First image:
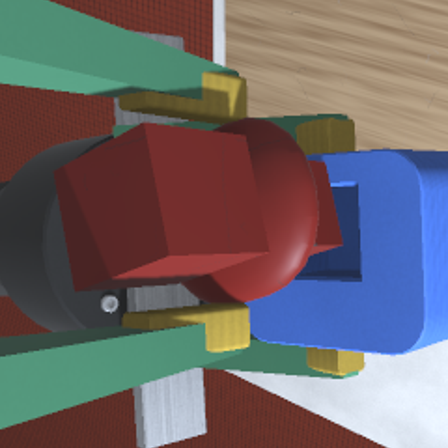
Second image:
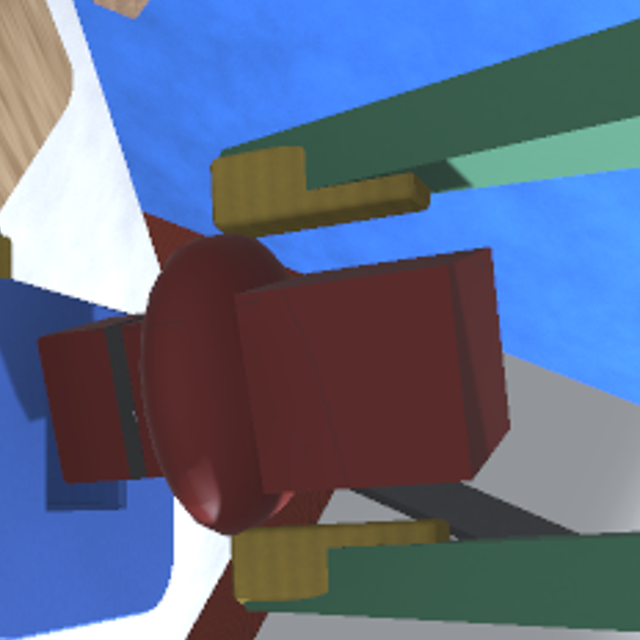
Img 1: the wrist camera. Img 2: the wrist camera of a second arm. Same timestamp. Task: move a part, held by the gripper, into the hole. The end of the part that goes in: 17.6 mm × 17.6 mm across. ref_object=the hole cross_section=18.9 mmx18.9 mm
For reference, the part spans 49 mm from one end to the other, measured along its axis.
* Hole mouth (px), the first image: x=320, y=232
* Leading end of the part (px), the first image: x=304, y=214
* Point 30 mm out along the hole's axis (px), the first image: x=215, y=242
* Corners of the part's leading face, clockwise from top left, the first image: x=268, y=188, x=326, y=164, x=343, y=243, x=283, y=262
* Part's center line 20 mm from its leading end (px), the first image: x=236, y=213
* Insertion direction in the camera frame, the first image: [0.58, -0.09, 0.81]
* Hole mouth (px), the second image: x=88, y=429
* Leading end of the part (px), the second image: x=83, y=397
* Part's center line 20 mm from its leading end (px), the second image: x=233, y=382
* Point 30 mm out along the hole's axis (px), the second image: x=314, y=424
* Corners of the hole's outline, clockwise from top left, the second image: x=48, y=346, x=123, y=362, x=123, y=503, x=48, y=505
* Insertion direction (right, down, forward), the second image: [-0.91, 0.00, 0.42]
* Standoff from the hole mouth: 1 mm
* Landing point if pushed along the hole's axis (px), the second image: x=75, y=398
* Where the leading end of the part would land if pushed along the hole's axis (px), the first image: x=308, y=214
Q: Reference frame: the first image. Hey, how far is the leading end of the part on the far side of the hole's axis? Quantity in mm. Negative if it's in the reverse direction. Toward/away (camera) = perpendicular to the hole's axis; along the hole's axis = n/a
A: +3
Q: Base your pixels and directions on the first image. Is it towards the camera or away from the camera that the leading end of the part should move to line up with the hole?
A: Towards
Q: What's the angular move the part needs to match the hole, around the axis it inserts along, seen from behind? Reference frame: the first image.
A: 15 degrees clockwise
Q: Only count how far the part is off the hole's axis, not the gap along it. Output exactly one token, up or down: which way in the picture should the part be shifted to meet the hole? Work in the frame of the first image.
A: down
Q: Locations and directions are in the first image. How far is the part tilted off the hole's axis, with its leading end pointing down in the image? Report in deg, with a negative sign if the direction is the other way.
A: +3
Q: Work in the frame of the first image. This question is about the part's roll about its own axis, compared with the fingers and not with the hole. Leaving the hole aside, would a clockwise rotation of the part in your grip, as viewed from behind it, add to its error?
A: No
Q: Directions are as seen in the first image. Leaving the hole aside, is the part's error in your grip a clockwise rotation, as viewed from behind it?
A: No
